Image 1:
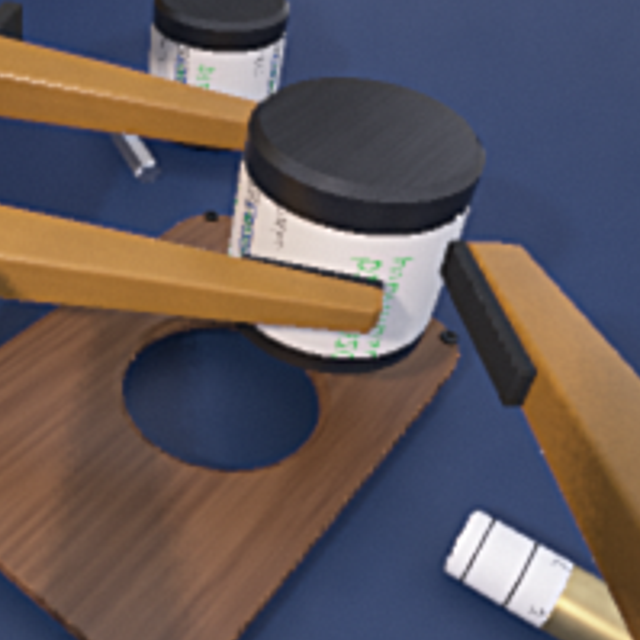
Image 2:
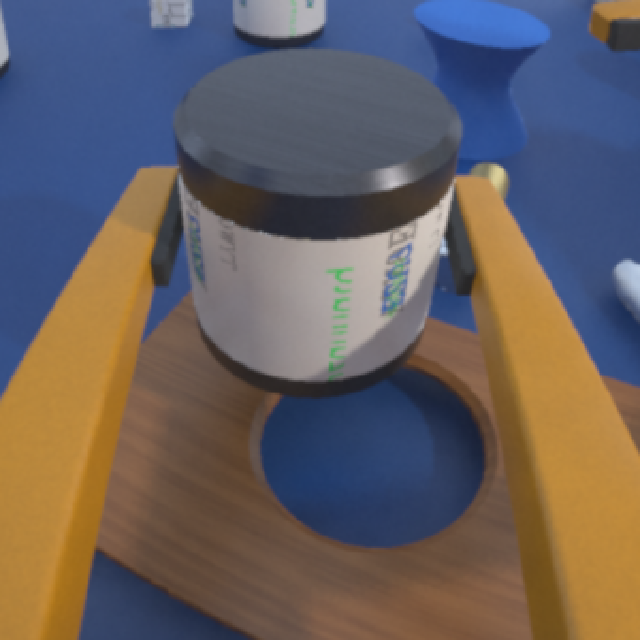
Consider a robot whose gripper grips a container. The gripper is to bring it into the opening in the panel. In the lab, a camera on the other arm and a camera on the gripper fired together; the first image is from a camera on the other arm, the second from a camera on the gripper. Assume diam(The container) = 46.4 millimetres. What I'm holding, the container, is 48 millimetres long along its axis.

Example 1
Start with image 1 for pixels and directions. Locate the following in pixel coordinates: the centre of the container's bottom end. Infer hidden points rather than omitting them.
(321, 308)
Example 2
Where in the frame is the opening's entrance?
(222, 385)
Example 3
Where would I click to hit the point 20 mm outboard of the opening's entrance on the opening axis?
(231, 323)
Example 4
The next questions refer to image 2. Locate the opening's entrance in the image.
(375, 439)
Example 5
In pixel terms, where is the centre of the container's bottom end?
(310, 312)
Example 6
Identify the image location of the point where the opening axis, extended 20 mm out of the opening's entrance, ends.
(386, 381)
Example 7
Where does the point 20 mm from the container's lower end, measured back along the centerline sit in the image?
(313, 237)
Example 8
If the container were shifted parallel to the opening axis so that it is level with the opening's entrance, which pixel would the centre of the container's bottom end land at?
(308, 367)
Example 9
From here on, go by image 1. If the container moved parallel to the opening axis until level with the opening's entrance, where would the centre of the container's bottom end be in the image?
(308, 361)
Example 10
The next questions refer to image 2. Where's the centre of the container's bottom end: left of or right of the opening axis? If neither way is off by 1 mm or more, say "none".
Left
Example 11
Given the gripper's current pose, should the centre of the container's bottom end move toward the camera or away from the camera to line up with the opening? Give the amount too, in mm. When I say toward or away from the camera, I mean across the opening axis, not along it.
Toward, 17.6 mm
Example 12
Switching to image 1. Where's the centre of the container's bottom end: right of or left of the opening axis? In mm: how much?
Right, 19.0 mm
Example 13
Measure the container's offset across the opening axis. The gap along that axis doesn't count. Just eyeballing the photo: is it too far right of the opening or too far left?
It's too far right.
